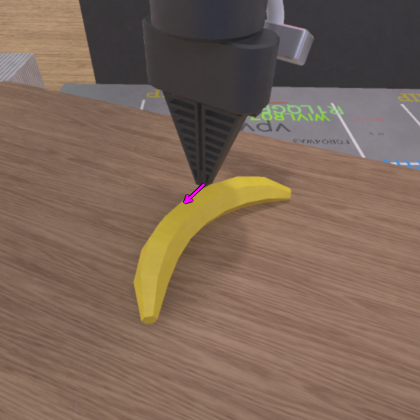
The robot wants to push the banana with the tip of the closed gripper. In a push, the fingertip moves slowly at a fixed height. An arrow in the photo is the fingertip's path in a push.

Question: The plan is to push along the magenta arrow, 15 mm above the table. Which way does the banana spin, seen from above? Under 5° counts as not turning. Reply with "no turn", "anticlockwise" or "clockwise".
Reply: no turn
